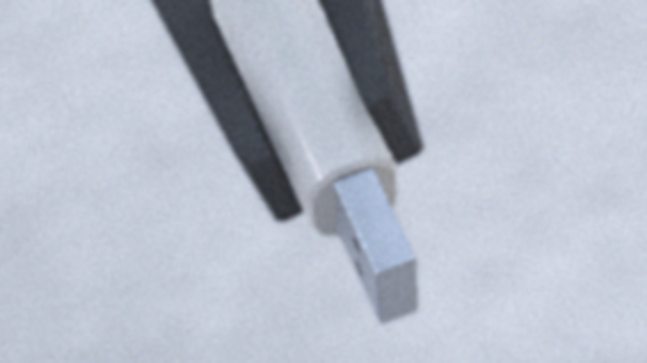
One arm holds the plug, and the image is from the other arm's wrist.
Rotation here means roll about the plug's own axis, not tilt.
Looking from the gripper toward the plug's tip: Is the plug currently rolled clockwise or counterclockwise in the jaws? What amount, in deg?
Counterclockwise, 14°

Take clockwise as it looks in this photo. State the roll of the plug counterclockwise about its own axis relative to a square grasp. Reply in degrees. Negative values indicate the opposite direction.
-14

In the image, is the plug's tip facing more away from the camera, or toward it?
Toward

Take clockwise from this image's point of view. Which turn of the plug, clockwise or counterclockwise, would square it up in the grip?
Counterclockwise
